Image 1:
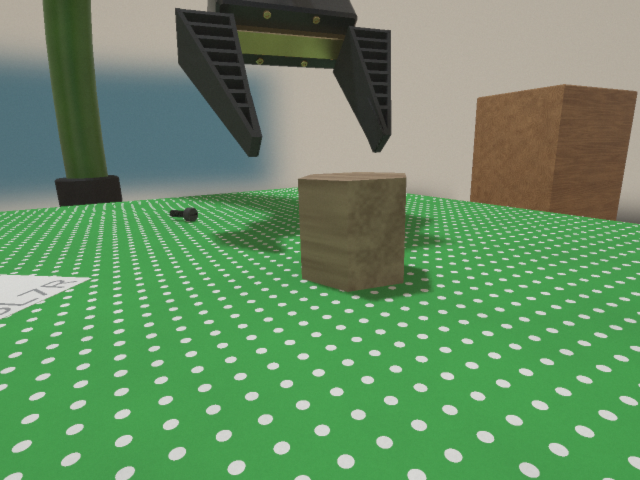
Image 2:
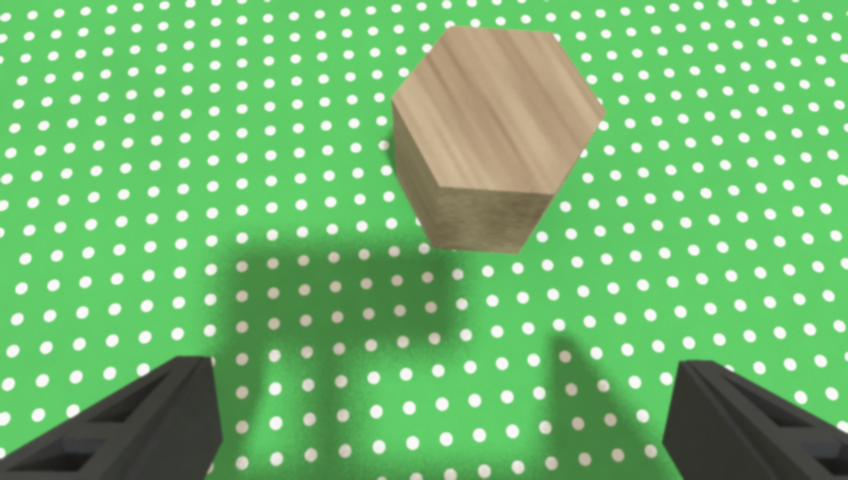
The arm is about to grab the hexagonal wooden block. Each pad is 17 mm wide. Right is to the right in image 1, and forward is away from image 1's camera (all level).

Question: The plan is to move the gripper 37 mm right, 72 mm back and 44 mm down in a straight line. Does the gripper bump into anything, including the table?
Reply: Yes
